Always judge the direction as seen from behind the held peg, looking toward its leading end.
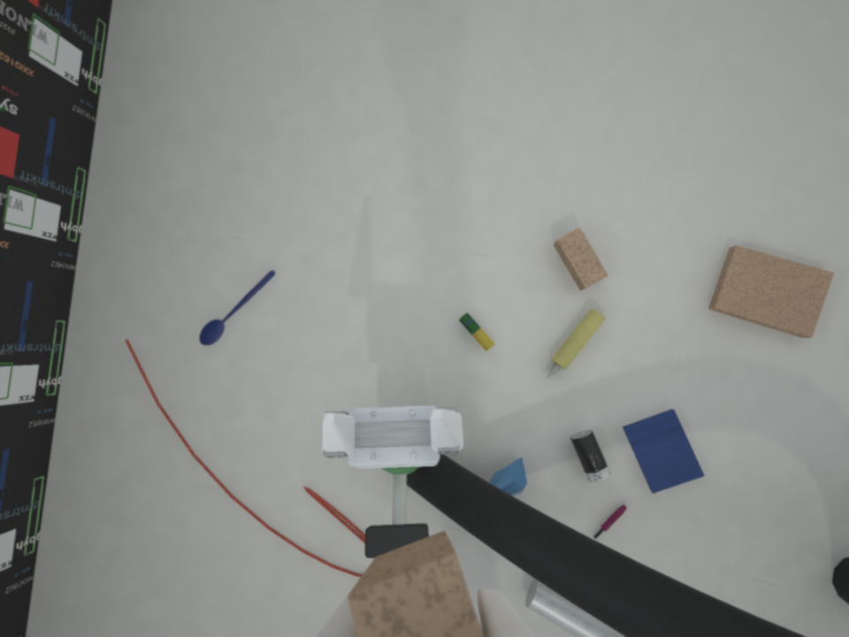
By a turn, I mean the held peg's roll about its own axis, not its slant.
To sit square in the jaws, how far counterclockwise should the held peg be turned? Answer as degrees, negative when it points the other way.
-19
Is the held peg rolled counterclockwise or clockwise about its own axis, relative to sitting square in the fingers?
Counterclockwise
